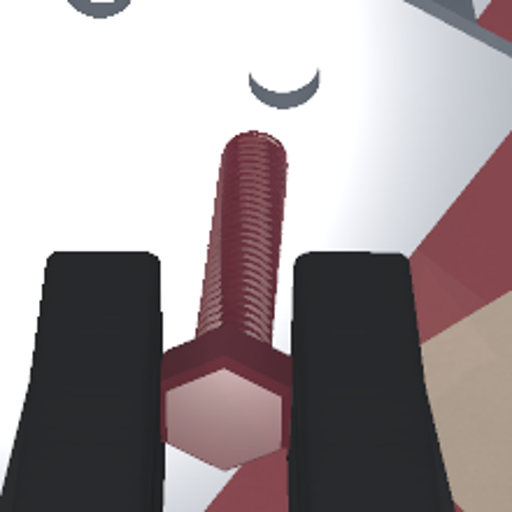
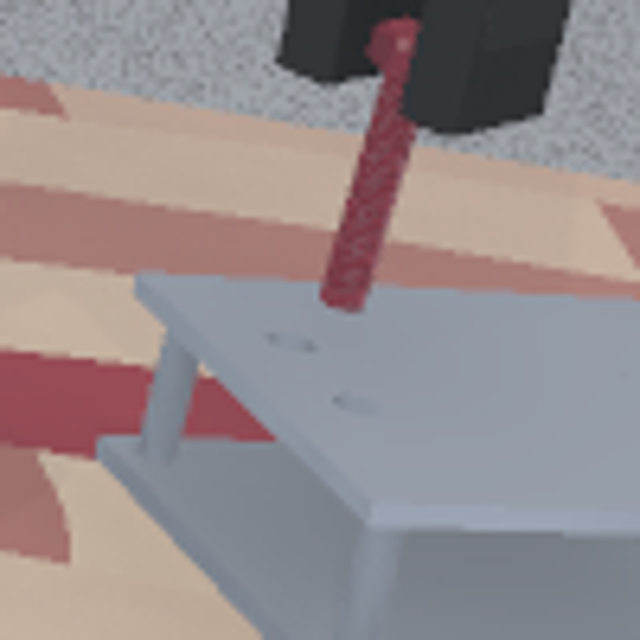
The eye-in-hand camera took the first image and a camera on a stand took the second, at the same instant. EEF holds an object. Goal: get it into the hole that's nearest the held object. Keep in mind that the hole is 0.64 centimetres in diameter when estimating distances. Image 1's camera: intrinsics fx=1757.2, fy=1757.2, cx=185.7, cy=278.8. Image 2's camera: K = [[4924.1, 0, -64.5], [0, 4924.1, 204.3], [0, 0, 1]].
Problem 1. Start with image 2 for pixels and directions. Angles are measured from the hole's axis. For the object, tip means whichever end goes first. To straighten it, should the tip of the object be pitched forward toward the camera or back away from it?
The tip should be pitched forward toward the camera.
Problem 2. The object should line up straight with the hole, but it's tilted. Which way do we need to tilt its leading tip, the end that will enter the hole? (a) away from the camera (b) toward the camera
b
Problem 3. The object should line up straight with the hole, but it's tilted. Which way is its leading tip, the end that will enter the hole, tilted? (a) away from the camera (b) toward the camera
a
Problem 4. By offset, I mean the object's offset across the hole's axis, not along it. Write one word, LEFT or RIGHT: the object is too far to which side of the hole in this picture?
RIGHT
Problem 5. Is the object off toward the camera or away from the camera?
away from the camera
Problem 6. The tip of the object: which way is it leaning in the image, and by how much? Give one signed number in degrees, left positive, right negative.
2°
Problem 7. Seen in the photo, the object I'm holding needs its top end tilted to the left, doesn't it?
Yes
